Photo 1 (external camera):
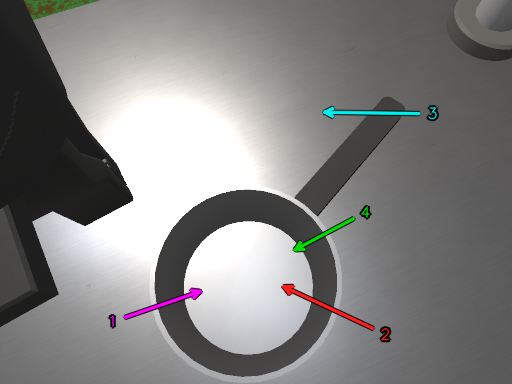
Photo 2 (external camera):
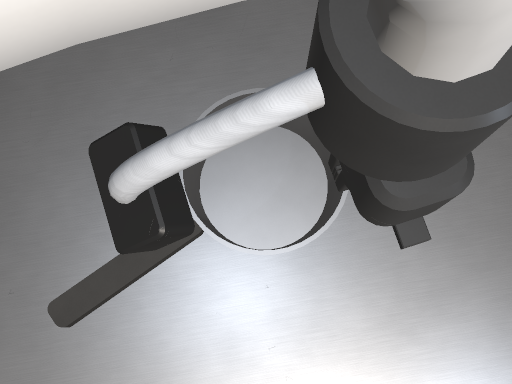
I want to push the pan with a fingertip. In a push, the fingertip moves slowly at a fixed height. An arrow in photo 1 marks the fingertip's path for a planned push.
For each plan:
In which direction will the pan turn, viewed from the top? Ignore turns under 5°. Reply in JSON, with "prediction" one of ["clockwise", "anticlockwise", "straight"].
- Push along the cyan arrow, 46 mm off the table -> {"prediction": "anticlockwise"}
